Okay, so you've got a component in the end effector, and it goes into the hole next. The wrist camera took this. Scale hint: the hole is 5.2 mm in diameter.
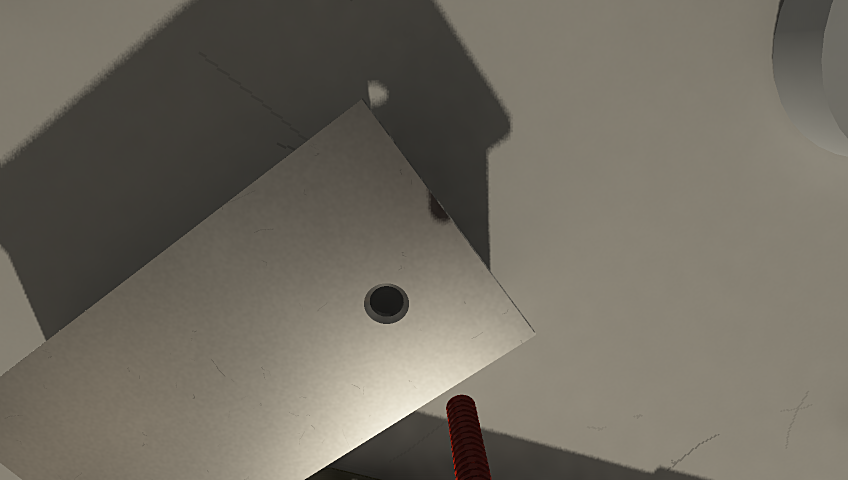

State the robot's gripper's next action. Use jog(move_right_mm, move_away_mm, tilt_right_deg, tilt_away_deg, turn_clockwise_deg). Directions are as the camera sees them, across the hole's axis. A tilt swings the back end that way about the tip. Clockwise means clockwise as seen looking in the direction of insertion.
jog(-9.6, -8.4, -1, -2, 0)
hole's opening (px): [386, 303]
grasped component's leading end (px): [460, 405]
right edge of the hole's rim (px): [403, 303]
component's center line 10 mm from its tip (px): [470, 464]
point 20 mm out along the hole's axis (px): [380, 382]
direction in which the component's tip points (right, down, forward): [-0.05, -0.36, 0.93]
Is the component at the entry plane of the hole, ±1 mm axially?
no
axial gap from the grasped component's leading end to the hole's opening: 14.1 mm
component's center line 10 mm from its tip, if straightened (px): [469, 462]
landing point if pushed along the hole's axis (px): [451, 348]
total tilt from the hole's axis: 2°
